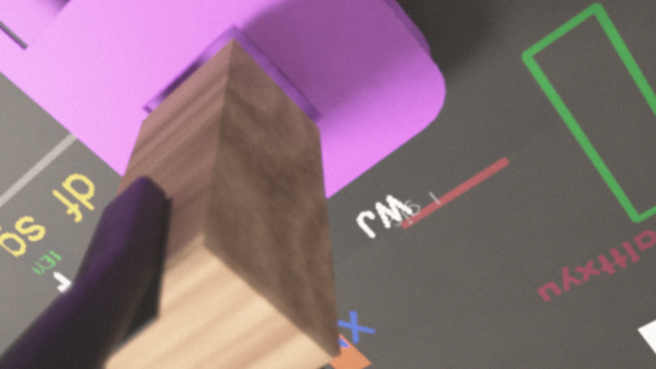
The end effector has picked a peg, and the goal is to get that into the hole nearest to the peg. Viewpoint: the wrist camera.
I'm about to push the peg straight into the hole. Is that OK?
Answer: Yes. It's lined up and straight, so slide it straight in.
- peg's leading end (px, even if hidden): [231, 122]
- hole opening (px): [232, 112]
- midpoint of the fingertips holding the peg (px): [214, 272]
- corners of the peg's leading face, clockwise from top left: [148, 118], [233, 41], [314, 127], [229, 193]
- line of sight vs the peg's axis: 26°
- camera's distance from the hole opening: 22.2 cm
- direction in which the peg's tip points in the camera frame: [0.04, -0.59, 0.80]
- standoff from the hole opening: 7 mm
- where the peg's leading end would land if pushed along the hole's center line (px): [232, 112]
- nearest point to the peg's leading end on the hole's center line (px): [231, 122]
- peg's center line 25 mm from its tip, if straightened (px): [226, 165]
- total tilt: 0°
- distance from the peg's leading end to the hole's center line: 0 mm
